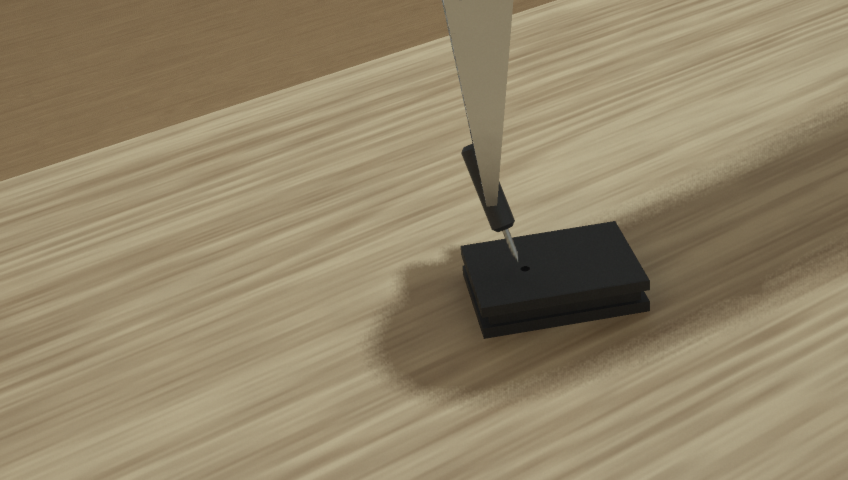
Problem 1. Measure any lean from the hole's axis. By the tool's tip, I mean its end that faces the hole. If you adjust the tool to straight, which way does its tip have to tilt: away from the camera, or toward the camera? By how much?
Away from the camera, 25.8 degrees

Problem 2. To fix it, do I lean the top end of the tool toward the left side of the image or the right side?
Right side

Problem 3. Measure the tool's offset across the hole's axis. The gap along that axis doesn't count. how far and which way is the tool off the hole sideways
2.9 mm left

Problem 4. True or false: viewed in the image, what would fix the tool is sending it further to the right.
True
